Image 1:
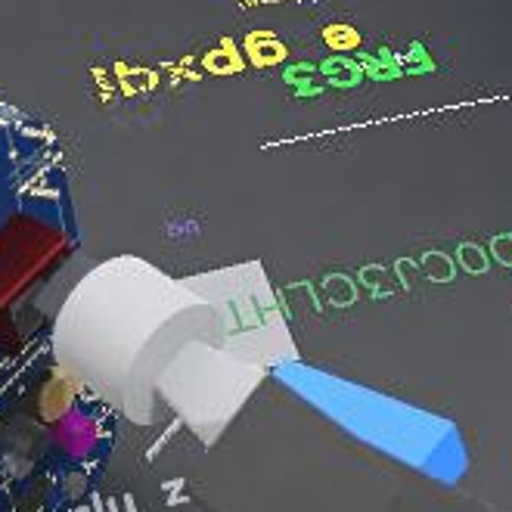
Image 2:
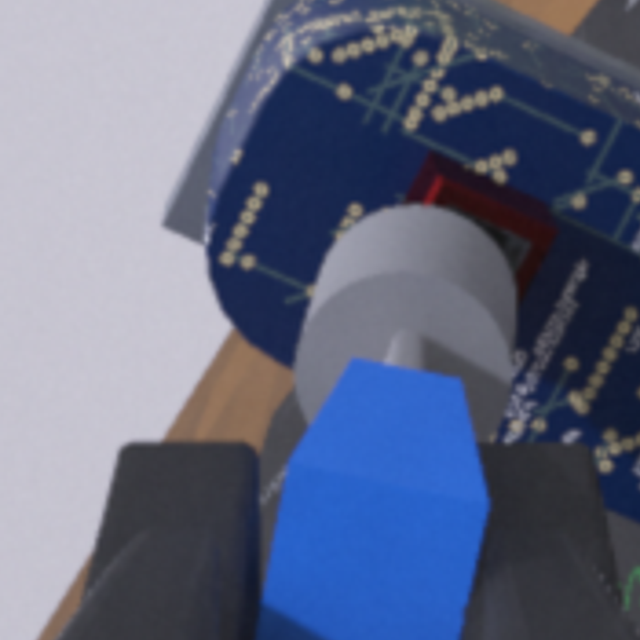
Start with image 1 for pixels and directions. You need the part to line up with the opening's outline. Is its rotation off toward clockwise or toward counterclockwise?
It's off toward counterclockwise.

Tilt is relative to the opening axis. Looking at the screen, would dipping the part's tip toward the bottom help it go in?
Yes

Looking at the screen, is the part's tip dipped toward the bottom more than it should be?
No

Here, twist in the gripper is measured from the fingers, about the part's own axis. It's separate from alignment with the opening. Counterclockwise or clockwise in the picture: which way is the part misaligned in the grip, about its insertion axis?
clockwise

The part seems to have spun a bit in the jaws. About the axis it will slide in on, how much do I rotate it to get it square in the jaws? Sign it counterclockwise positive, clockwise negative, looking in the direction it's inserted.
10°

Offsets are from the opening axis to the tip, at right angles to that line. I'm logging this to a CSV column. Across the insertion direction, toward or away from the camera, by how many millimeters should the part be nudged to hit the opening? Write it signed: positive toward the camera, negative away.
-3.2

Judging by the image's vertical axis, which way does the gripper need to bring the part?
Down

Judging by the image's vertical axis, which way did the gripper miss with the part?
Up

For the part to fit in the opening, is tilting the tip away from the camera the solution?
No
